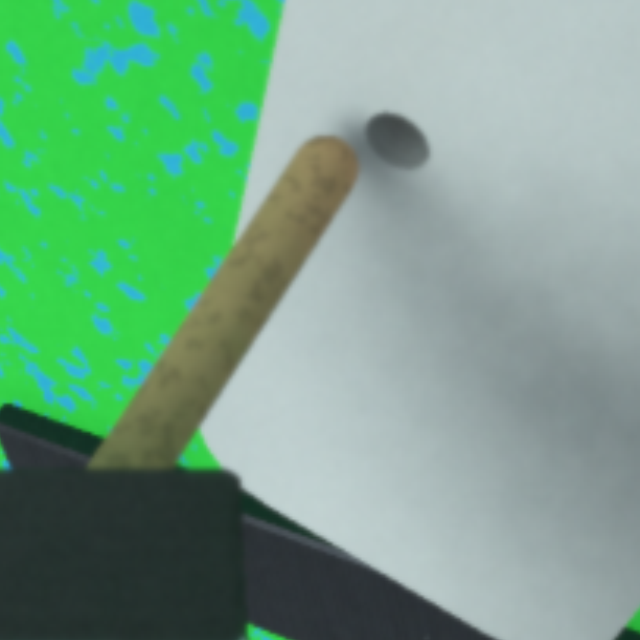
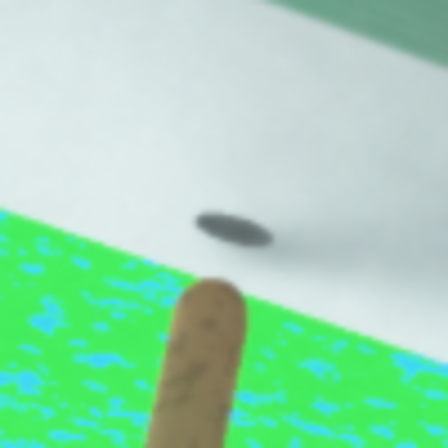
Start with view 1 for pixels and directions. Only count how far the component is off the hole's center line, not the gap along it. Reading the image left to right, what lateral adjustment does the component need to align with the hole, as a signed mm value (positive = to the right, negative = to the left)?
+2.7 mm
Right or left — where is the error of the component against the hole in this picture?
Left
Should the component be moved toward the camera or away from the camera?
toward the camera
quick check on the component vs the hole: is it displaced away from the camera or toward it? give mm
away from the camera, 1.3 mm
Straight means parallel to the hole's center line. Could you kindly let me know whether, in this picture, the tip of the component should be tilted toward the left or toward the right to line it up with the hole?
The tip should be tilted toward the right.
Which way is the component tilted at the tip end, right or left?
Left
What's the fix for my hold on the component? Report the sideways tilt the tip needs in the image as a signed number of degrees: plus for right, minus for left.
3°
